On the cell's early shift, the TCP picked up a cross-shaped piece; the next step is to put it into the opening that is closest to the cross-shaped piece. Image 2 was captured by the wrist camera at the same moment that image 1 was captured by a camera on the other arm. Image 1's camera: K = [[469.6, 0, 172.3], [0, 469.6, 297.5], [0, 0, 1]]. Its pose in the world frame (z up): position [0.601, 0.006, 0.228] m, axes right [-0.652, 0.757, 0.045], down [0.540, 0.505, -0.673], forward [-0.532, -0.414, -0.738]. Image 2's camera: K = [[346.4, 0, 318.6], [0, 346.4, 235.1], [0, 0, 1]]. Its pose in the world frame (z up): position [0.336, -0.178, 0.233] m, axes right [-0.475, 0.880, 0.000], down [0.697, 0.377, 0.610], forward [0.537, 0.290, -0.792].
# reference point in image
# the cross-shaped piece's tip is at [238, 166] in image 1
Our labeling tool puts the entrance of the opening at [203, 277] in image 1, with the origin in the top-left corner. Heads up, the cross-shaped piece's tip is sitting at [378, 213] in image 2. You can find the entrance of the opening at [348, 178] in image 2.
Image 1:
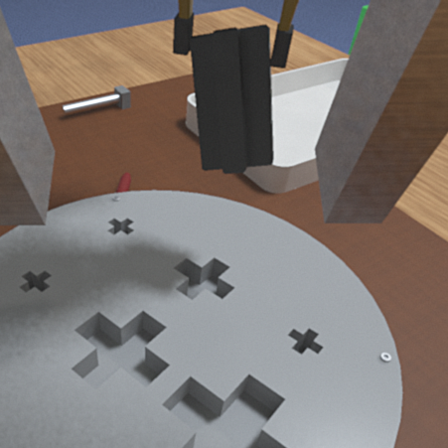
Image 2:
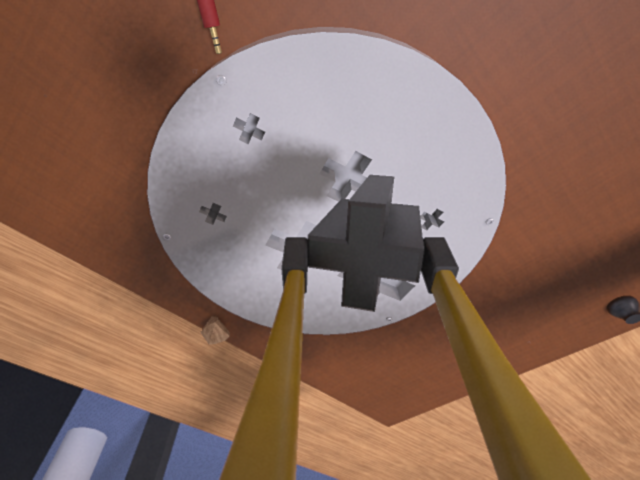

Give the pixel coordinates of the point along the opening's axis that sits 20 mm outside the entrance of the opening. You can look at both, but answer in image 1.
[206, 253]
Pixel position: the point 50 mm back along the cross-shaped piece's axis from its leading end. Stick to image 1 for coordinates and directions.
[231, 62]
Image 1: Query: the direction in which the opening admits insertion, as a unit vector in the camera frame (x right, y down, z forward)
[-0.05, 0.67, 0.74]
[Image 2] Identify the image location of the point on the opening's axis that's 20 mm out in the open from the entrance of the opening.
[350, 193]
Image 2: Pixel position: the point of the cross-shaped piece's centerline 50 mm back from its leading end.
[366, 245]
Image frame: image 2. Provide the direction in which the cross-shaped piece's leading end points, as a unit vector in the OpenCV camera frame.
[0.24, -0.30, 0.92]
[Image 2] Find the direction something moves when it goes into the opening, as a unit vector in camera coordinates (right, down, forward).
[0.00, -0.61, 0.79]
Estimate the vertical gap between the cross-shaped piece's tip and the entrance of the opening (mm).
69 mm
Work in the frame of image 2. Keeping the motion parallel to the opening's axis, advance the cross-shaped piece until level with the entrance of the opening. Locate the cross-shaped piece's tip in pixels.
[363, 153]
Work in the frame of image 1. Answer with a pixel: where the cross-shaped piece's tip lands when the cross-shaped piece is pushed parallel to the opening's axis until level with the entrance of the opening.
[222, 261]
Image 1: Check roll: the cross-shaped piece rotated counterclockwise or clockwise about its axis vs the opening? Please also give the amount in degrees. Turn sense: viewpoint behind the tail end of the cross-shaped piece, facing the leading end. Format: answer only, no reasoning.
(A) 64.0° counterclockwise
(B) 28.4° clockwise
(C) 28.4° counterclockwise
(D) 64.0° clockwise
C
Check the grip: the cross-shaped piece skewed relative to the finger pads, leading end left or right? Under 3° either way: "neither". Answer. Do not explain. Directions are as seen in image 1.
right
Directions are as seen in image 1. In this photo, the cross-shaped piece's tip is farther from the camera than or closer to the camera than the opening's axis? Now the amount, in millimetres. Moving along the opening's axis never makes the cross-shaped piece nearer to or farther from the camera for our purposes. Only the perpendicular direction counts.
farther, 18 mm
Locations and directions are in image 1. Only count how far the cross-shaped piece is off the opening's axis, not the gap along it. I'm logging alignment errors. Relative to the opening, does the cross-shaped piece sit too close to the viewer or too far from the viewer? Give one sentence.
It sits too far from the viewer.
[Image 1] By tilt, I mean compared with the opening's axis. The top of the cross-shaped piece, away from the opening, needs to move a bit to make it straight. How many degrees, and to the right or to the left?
13.0° to the right
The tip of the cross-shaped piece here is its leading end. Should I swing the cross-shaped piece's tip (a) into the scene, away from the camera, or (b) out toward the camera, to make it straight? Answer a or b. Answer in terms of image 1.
a
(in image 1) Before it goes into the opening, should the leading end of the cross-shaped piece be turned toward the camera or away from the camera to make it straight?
away
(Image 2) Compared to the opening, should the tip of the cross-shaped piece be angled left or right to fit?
Left.
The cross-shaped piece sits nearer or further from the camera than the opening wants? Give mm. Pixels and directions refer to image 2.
Nearer, 16 mm.
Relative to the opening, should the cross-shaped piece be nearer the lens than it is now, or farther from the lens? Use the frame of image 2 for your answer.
Farther
